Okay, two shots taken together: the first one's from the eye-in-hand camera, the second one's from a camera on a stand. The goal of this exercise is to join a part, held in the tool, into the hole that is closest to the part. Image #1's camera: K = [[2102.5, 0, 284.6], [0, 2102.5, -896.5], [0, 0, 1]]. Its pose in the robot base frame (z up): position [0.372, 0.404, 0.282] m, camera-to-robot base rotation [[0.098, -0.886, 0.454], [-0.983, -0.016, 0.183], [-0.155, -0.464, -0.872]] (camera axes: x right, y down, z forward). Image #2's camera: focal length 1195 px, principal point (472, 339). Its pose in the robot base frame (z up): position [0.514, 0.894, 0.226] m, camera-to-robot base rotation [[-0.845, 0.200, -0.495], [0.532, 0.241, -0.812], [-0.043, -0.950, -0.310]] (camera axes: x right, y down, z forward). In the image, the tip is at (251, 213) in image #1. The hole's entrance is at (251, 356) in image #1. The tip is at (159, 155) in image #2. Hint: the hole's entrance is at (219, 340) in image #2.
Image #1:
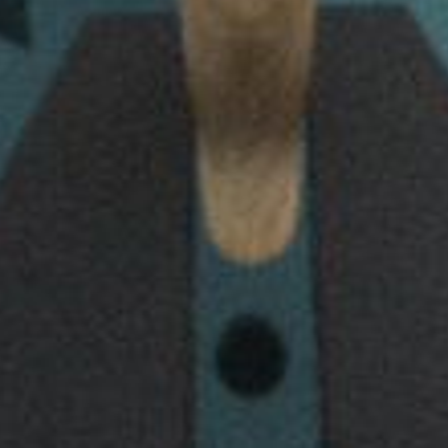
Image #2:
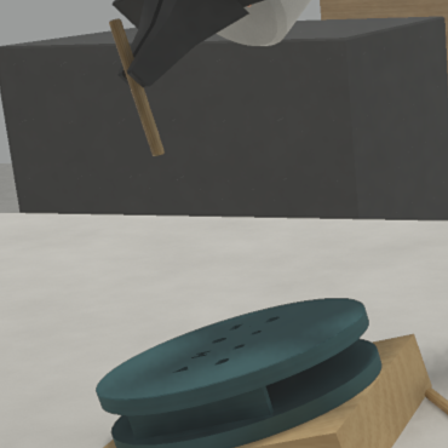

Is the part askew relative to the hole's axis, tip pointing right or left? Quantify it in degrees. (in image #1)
0 degrees
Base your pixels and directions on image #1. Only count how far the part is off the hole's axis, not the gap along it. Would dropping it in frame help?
No
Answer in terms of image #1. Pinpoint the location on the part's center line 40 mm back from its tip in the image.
(248, 50)
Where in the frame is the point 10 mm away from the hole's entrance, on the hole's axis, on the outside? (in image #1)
(250, 342)
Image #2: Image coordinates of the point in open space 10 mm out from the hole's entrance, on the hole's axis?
(211, 317)
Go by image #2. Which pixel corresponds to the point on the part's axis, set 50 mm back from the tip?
(117, 29)
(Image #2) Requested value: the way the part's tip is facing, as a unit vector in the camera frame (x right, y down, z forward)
[0.25, 0.93, 0.26]
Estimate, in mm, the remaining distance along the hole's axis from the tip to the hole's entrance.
78.7 mm
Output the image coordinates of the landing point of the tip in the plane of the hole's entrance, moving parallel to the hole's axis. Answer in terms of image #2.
(220, 339)
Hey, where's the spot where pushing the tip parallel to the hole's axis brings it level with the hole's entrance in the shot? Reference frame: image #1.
(252, 365)
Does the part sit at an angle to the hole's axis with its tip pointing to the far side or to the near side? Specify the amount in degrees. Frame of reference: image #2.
0 degrees
